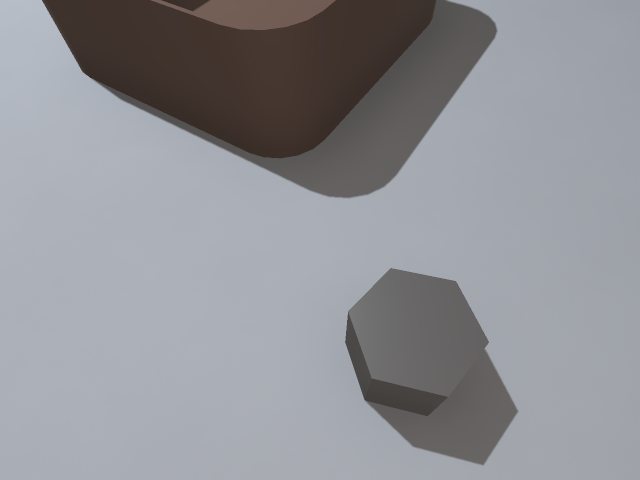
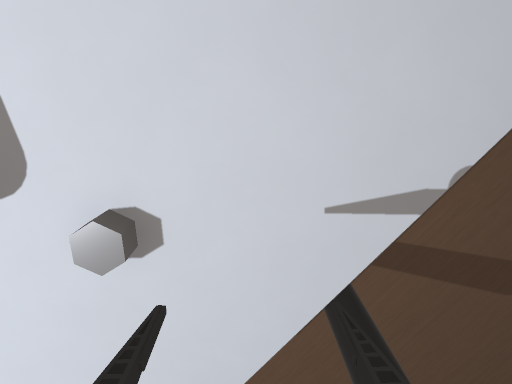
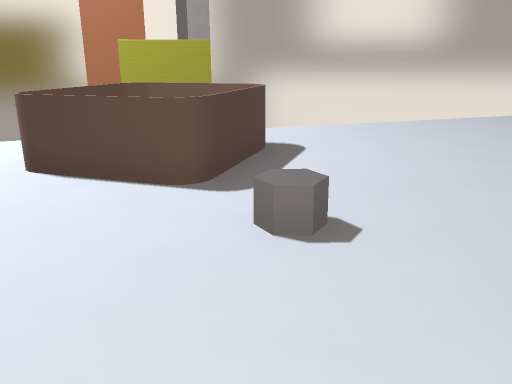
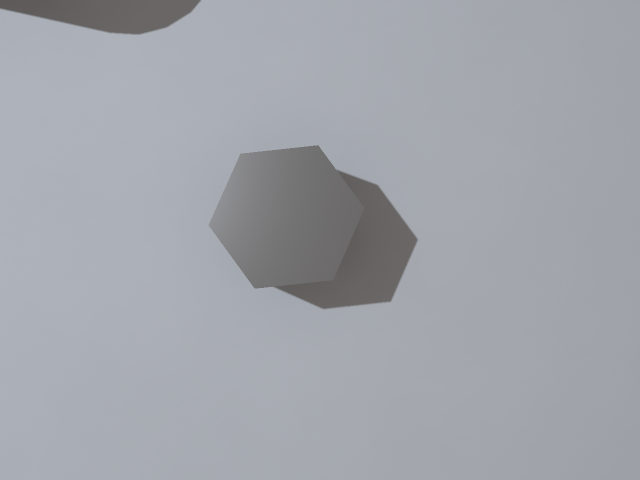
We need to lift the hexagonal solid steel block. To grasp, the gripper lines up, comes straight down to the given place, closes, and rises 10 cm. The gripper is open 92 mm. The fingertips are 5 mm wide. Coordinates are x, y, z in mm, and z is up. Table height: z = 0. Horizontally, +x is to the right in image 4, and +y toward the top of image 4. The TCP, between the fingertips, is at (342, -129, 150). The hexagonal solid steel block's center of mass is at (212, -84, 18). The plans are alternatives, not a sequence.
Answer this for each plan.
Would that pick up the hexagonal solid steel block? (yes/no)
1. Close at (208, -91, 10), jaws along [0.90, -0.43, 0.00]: yes
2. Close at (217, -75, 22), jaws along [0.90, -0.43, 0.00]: yes
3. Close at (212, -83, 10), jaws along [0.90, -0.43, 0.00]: yes
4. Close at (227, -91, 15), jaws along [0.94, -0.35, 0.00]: yes
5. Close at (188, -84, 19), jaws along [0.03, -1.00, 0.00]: no
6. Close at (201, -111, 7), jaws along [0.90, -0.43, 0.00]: no
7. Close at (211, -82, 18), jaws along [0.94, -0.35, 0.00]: yes
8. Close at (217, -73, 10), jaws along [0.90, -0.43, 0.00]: yes
